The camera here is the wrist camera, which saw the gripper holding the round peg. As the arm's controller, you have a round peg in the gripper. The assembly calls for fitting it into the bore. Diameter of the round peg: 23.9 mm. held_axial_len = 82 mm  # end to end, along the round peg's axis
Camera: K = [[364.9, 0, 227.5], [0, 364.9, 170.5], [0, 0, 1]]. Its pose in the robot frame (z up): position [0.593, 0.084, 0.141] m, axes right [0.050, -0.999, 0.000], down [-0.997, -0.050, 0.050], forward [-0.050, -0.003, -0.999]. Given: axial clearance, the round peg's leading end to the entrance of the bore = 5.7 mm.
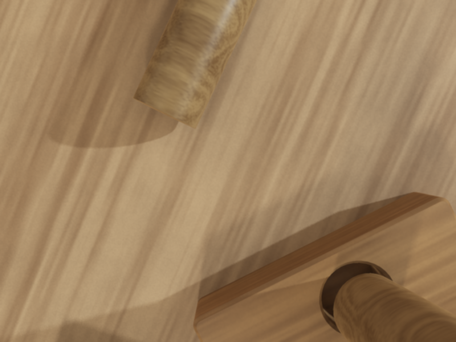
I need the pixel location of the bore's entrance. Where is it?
(358, 299)

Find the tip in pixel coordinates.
(369, 310)

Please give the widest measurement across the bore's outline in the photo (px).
72 px

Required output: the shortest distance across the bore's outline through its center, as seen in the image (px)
70 px

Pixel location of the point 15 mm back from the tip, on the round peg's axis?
(392, 328)

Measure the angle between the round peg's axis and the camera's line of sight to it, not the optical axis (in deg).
29°

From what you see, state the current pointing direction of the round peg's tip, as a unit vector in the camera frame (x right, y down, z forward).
[-0.05, 0.03, 1.00]

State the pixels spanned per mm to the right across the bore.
2.9

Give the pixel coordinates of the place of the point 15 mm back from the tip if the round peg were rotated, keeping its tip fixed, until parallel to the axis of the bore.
(389, 332)

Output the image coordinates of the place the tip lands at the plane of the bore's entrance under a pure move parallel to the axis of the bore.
(363, 303)

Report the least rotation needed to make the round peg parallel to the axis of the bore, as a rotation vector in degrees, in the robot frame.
[-2, -5, 0]

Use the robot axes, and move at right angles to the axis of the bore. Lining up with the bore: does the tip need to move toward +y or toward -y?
+y

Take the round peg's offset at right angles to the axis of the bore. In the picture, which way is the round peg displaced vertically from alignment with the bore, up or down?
Down

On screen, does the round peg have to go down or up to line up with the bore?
Up

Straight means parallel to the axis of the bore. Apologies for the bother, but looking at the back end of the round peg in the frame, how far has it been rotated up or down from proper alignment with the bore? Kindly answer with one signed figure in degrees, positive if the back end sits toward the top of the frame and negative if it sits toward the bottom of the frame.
+5°

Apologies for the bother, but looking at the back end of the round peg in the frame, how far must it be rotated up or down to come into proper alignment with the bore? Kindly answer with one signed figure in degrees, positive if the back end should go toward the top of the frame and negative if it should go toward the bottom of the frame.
-5°

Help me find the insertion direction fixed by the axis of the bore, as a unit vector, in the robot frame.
[0.00, 0.00, -1.00]

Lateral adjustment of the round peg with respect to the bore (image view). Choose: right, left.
Left

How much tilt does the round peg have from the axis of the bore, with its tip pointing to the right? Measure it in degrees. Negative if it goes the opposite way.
-3

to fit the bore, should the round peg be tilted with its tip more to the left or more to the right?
right
